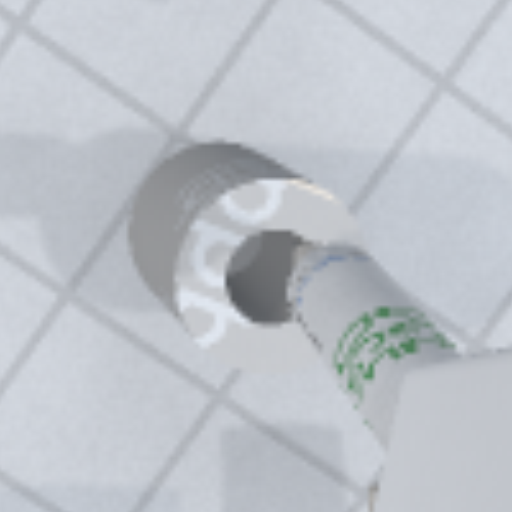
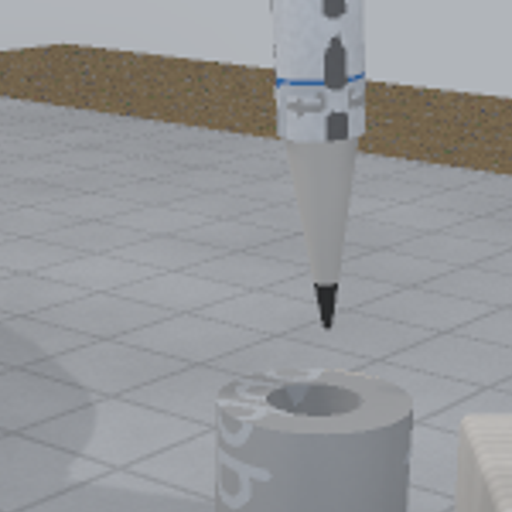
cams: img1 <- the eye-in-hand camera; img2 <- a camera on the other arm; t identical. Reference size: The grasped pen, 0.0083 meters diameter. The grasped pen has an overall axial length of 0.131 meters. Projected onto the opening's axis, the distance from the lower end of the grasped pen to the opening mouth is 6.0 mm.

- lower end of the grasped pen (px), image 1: (298, 243)
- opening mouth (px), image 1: (273, 277)
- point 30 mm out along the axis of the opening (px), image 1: (351, 342)
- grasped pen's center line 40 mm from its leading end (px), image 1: (385, 353)
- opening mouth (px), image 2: (314, 399)
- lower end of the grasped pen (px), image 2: (327, 327)
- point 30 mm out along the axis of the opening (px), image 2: (325, 86)
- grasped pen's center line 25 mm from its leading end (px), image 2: (319, 70)
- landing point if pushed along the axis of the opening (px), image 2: (325, 385)
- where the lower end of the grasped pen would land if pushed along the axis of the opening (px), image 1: (284, 233)
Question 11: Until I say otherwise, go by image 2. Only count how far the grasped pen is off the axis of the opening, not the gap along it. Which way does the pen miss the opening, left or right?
right
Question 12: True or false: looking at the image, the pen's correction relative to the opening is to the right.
False
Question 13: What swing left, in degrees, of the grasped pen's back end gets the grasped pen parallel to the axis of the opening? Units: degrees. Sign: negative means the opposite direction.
-4
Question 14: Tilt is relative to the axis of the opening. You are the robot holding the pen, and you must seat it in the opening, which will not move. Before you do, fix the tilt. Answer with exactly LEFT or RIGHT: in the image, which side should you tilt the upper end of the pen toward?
RIGHT
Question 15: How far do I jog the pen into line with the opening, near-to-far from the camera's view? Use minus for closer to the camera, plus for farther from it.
-4 mm
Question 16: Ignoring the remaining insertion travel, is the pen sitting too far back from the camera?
Yes.
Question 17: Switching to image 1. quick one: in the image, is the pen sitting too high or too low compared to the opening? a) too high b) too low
a
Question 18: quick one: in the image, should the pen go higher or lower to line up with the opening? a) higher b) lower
b
